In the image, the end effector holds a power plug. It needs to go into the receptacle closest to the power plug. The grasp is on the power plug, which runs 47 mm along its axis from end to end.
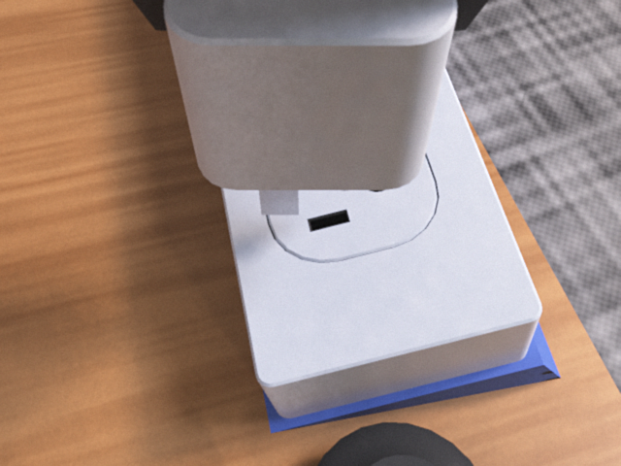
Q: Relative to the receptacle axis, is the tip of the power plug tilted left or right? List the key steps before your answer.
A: Tip at (310,181)
30 mm back along its center line: (310,60)
If it were straight, that would be at (282,65)
The difference has a component of 27.9 px right
At about 7.21 px/mm, that's 27.9 / 7.21 = 3.9 mm
Its tail end leans asin(3.9 / 30) = 7° that way, so its tip points left
So: left
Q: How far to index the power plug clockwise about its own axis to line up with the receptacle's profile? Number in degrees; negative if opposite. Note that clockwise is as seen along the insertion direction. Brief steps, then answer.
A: Across its tip, its midline runs from (263,181) to (357,181)
Matched to the receptacle, that would run from (264,189) to (356,172)
So it's rolled about 12° clockwise
So: -12
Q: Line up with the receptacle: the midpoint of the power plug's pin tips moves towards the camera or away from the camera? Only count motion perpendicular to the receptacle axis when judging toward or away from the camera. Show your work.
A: Tip at (310,181), receptacle at (347,186)
Gap along the axis ≈ 11.7 mm
Pushed straight in, it lands at (318,214)
Its miss has a component of 22.4 px towards the camera
Scale that way ≈ 4.51 px/mm
Offset = 22.4 / 4.51 = 5.0 mm
So: away
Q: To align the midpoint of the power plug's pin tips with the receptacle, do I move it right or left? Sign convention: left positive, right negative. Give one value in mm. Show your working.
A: Tip at (310,181), receptacle at (347,186)
Gap along the axis ≈ 11.7 mm
Pushed straight in, it lands at (318,214)
Its miss has a component of 33.8 px left
Scale that way ≈ 5.3 px/mm
Offset = 33.8 / 5.3 = 6.4 mm
So: -6.4
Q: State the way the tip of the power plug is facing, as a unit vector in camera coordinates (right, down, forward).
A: [0.00, 0.50, 0.87]
